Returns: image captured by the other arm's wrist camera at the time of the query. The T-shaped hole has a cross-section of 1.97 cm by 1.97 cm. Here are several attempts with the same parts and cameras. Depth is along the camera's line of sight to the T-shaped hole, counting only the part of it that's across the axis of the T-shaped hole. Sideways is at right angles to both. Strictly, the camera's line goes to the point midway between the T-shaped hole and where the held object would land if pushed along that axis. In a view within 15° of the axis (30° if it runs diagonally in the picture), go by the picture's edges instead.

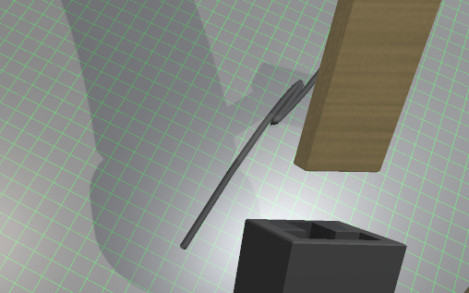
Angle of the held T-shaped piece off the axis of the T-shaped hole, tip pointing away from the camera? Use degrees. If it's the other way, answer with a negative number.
9
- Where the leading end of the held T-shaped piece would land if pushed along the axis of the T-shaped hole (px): [309, 228]

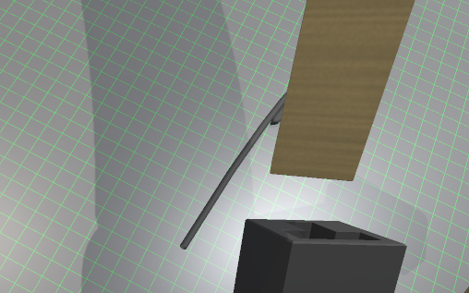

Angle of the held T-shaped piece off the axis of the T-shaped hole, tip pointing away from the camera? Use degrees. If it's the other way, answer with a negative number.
23
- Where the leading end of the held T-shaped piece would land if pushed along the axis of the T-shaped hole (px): [297, 229]

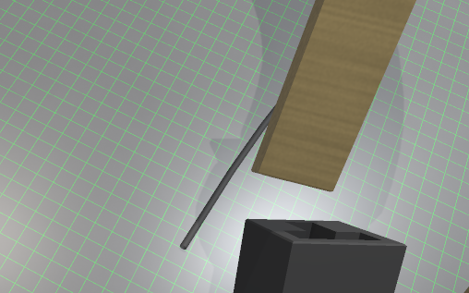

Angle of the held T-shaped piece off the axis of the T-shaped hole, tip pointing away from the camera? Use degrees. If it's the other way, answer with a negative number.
-7
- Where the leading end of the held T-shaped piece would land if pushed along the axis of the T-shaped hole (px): [272, 229]

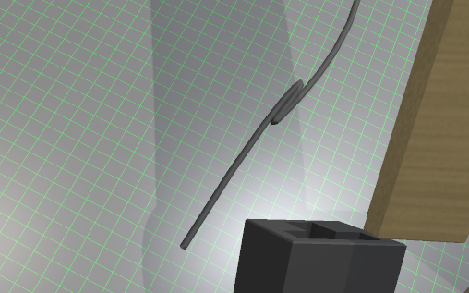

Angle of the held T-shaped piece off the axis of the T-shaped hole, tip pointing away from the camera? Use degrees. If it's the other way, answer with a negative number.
4
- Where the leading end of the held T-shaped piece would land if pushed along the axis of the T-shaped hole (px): [393, 244]

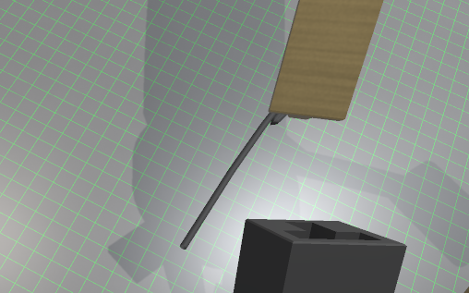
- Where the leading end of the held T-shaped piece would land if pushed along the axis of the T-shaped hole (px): [282, 218]

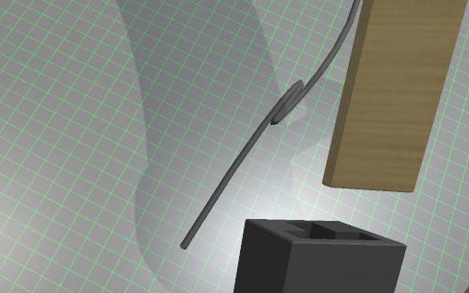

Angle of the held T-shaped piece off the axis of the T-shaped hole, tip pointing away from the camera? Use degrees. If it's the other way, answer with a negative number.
-1
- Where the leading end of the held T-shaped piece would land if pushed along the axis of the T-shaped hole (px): [345, 231]

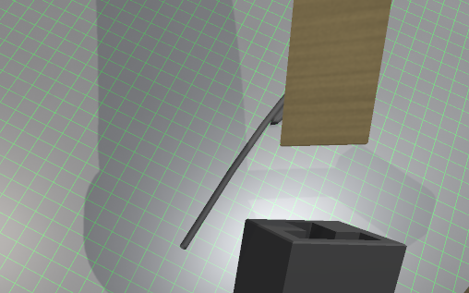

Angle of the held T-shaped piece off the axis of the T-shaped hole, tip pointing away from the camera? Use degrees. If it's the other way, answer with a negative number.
10
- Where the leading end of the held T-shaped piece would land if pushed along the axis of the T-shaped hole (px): [302, 229]

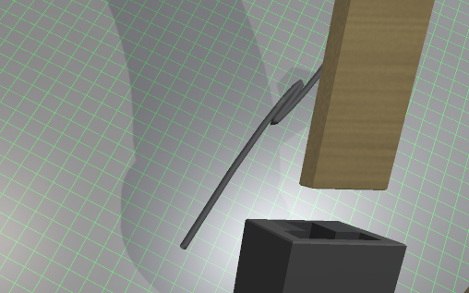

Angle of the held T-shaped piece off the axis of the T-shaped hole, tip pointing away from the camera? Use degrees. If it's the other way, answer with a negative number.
0
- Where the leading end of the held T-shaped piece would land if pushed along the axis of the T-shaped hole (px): [318, 230]
